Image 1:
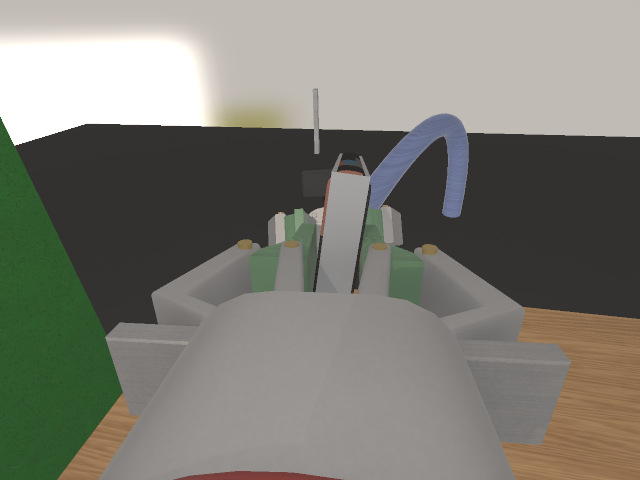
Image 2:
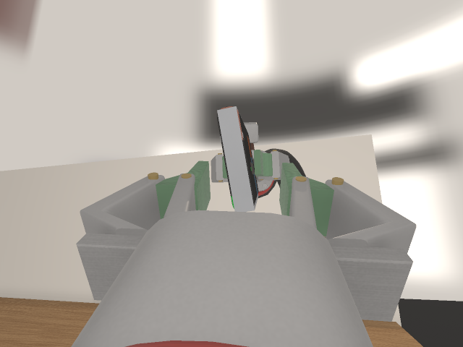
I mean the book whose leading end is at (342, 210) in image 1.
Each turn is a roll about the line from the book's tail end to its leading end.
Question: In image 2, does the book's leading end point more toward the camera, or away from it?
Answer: Toward
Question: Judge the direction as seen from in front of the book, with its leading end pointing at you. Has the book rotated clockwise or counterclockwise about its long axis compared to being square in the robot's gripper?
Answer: Counterclockwise
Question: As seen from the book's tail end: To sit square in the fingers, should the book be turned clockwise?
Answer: No
